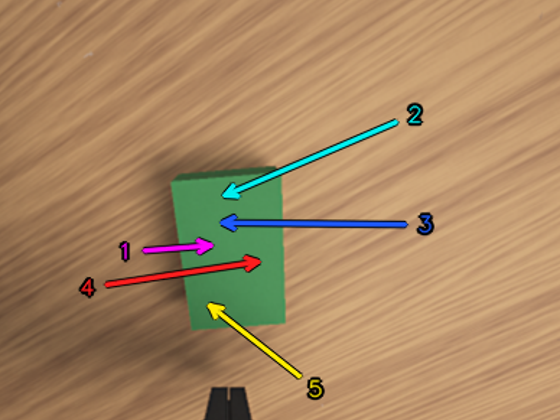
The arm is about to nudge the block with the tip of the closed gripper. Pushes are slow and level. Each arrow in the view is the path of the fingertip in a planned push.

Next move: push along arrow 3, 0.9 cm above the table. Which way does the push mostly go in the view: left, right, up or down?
left

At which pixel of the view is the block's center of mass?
[232, 248]

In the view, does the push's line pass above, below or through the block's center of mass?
Above it

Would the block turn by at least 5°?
Yes.
